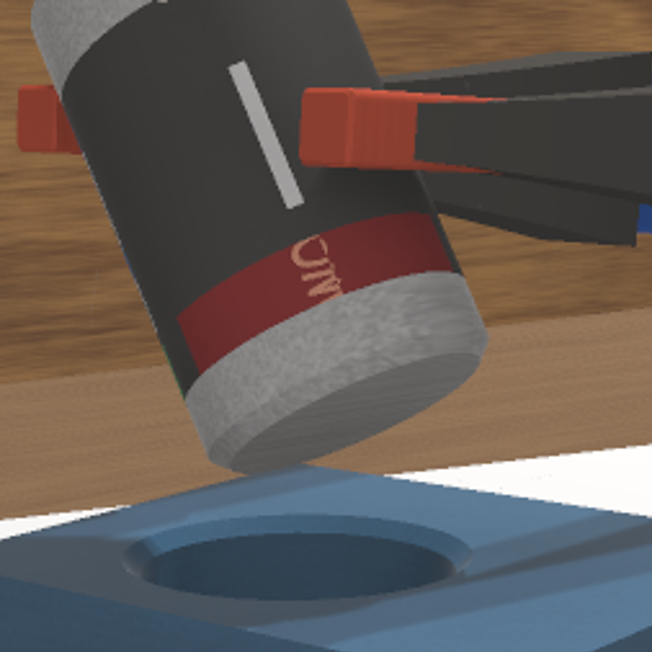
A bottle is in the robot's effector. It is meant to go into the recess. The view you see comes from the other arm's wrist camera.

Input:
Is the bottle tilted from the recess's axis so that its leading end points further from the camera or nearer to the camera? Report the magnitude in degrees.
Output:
24 degrees nearer

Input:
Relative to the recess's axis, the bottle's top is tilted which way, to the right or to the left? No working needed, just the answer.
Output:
Left

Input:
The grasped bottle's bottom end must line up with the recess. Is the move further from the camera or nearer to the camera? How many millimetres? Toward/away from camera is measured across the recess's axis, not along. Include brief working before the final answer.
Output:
Leading end at [354, 415], recess at [296, 554]
Gap along the axis ≈ 17.5 mm
Pushed straight in, it lands at [354, 560]
Its miss has a component of 7.1 px nearer to the camera
Scale that way ≈ 2.02 px/mm
Offset = 7.1 / 2.02 = 3.5 mm
So: 3.5 mm further

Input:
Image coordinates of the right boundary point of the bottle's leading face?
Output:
[479, 363]

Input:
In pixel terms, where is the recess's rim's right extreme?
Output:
[455, 552]

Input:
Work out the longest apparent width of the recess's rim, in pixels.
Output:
317

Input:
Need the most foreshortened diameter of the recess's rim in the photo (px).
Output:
78

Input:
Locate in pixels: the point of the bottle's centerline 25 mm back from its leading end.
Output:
[274, 223]

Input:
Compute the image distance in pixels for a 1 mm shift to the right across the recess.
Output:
8.2

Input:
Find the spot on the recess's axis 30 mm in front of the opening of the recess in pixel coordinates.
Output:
[294, 304]
